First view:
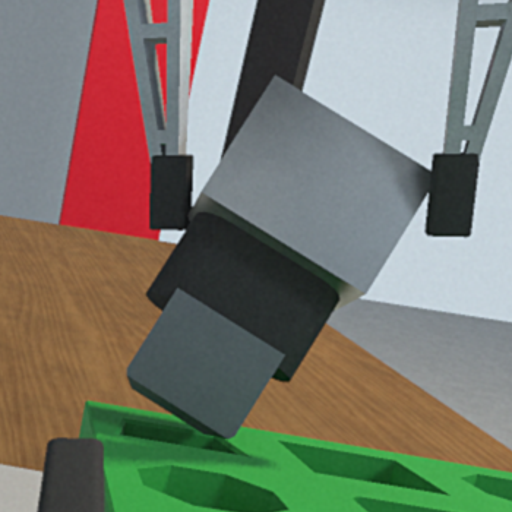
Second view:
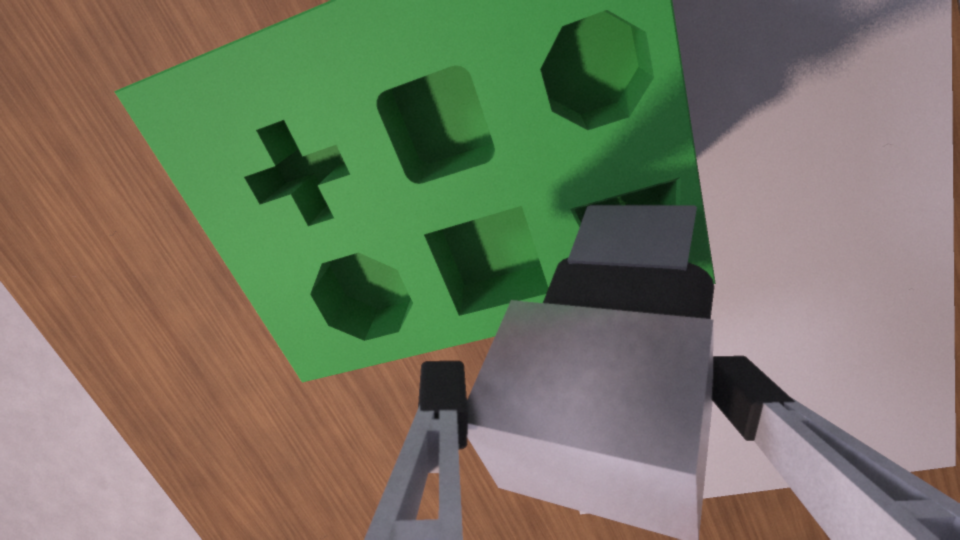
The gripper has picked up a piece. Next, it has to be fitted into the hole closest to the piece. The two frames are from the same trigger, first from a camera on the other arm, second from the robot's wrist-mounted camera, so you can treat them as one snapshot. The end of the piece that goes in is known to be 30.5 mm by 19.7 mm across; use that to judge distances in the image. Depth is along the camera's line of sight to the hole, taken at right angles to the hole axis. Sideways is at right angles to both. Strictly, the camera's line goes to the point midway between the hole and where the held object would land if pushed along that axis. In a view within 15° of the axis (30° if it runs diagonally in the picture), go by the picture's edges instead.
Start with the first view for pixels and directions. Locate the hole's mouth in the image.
[176, 435]

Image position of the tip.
[172, 409]

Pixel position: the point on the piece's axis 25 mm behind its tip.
[224, 326]

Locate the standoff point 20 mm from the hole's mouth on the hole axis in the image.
[191, 358]

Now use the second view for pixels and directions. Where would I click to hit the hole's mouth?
[631, 225]

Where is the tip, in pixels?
[643, 229]

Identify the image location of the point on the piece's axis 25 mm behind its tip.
[627, 290]

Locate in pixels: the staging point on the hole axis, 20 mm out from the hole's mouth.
[644, 254]

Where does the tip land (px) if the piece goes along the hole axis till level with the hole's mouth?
[638, 221]

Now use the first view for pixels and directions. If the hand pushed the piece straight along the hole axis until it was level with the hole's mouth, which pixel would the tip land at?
[167, 434]

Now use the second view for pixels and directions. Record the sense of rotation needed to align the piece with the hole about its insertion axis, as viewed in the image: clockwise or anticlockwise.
anticlockwise

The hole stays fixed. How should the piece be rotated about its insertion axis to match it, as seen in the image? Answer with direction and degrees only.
counterclockwise 6 degrees

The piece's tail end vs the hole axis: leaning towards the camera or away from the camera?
Away

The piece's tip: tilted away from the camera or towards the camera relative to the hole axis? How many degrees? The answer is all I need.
8° towards

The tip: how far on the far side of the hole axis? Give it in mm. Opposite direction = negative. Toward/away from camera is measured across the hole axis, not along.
-0.3

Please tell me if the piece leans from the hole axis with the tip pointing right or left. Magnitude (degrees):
25° right
